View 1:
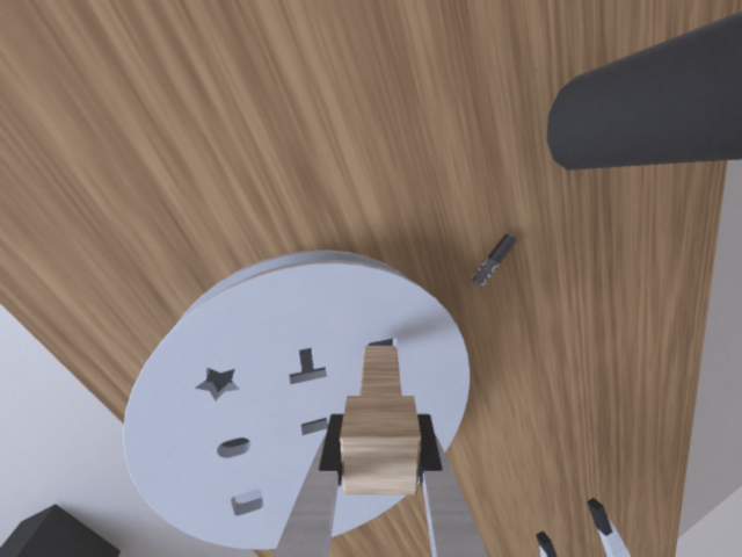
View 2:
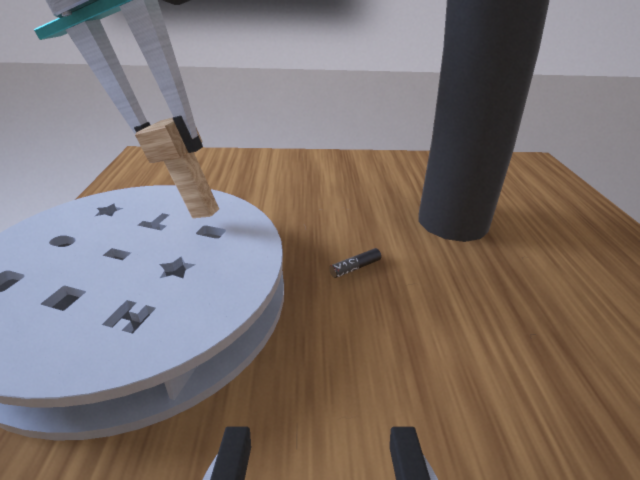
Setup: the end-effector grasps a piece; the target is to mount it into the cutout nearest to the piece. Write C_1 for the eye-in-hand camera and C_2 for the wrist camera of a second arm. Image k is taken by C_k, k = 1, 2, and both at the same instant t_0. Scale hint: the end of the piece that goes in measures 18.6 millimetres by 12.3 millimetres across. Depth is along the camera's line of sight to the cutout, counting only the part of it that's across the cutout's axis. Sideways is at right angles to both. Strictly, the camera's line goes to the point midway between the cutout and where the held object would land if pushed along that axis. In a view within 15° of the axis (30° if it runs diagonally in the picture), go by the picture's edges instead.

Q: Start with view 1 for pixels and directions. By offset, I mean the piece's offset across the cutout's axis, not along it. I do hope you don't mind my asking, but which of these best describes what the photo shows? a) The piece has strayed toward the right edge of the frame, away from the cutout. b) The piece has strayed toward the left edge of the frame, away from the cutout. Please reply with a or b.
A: b

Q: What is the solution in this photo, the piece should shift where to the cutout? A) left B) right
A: B

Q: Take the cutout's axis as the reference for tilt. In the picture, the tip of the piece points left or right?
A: right

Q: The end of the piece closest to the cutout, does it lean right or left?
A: It leans right.

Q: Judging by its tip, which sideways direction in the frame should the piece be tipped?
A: Left

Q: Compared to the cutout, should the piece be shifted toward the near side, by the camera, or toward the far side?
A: Toward the far side, 6.3 mm.

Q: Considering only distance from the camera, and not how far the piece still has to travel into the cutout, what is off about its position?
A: It is too close to the camera
